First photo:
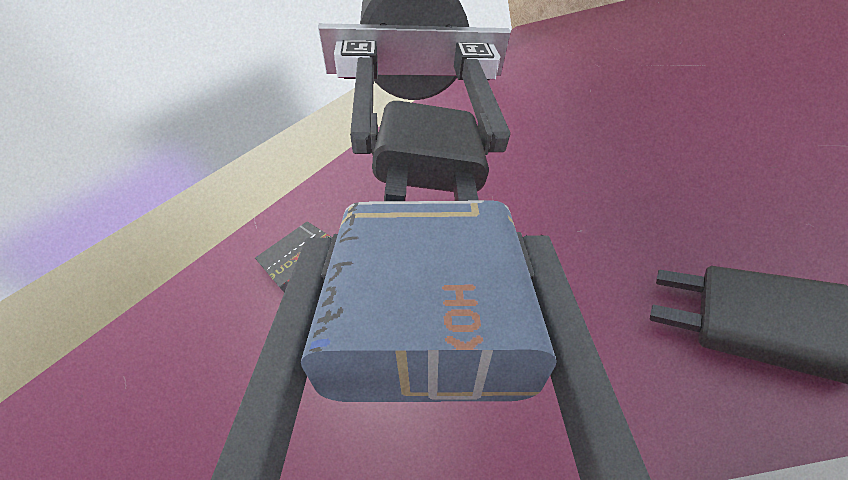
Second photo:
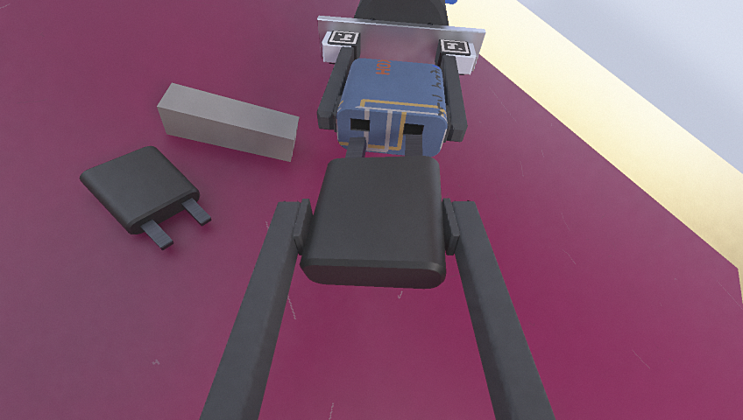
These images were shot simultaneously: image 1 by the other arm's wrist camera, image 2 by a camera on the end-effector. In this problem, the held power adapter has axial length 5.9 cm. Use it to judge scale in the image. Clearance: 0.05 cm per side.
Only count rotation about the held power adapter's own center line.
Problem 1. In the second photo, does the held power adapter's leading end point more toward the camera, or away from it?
Away

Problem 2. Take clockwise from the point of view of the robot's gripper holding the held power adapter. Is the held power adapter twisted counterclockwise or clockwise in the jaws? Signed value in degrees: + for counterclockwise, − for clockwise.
+6.5
